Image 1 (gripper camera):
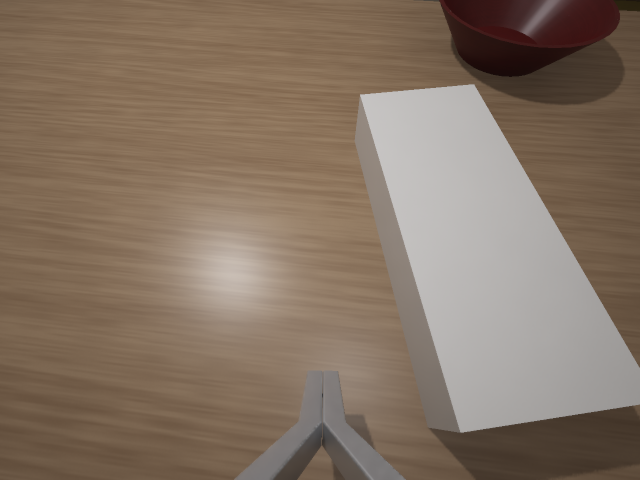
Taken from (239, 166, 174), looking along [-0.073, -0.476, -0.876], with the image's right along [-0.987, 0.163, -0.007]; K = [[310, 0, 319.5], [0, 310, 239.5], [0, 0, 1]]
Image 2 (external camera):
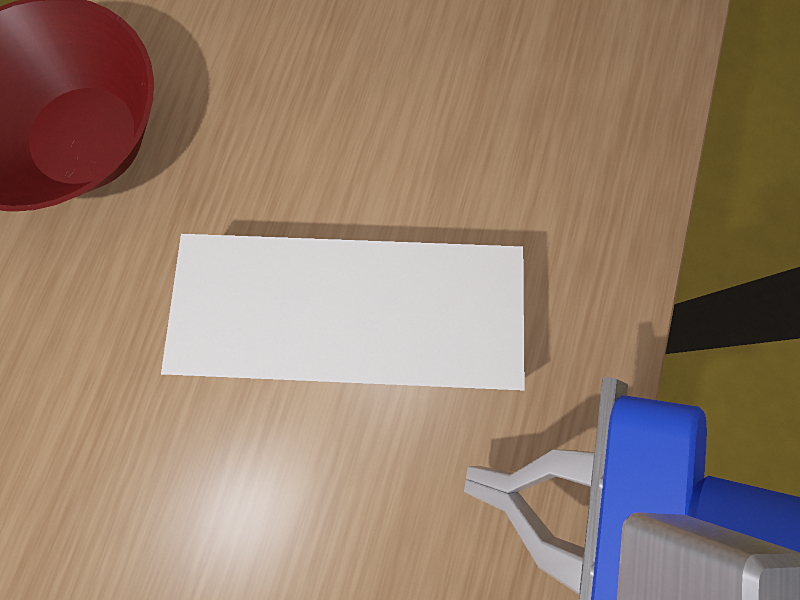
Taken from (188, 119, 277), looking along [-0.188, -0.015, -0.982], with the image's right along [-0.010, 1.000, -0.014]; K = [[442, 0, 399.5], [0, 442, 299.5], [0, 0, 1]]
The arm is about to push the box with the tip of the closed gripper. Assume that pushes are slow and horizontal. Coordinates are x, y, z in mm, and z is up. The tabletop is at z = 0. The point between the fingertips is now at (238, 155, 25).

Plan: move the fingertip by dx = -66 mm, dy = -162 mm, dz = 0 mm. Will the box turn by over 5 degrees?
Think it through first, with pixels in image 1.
The push goes from (322, 382) to (376, 115).
In image 1, it goes mostly up.
The center of mass is at (454, 226). Projected to the push's height, it's at (458, 221).
The push's line passes left of the center of mass.
Pushing up, left of the center of mass, turns it clockwise.
Answer: Yes.
